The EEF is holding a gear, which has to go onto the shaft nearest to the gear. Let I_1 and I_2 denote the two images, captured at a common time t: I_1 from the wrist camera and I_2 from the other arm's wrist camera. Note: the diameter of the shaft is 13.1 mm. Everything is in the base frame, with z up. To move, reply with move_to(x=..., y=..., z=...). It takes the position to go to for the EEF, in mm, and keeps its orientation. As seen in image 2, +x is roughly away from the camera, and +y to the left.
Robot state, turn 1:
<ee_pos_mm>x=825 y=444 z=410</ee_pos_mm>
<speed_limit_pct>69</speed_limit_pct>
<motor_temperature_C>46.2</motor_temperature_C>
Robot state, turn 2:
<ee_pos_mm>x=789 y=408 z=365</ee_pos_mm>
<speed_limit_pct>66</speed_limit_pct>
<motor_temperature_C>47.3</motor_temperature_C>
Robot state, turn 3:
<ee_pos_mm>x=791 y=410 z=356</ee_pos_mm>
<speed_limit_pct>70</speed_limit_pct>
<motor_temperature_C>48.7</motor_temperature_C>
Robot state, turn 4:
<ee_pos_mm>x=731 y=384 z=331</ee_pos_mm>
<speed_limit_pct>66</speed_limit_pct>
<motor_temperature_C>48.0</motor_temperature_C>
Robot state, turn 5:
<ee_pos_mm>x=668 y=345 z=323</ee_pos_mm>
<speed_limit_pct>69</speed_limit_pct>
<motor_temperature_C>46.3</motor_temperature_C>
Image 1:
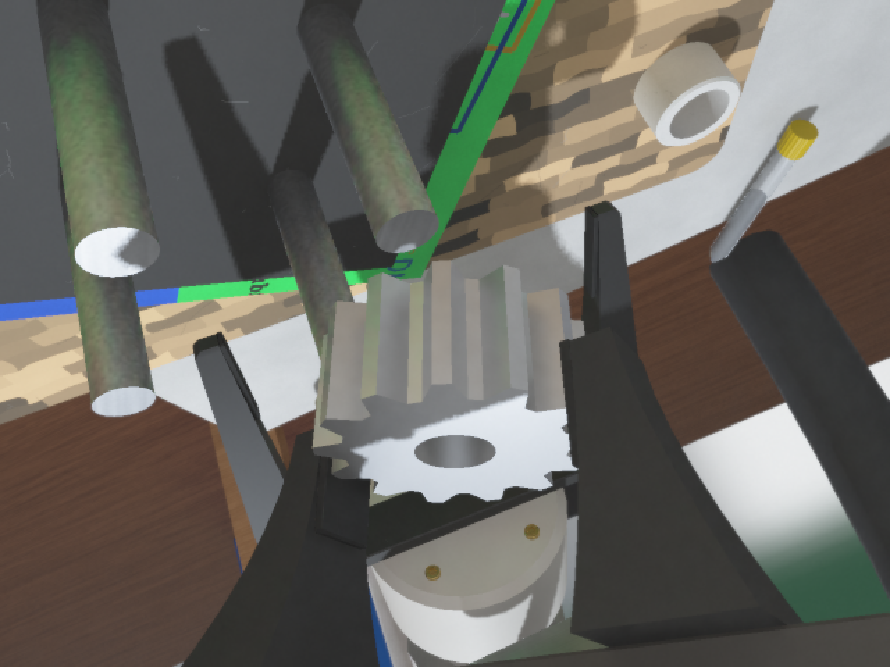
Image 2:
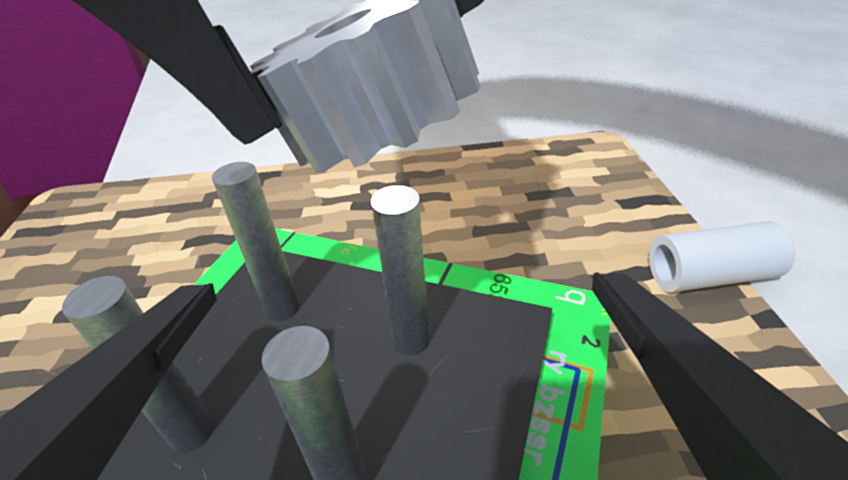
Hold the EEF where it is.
move_to(x=668, y=345, z=323)
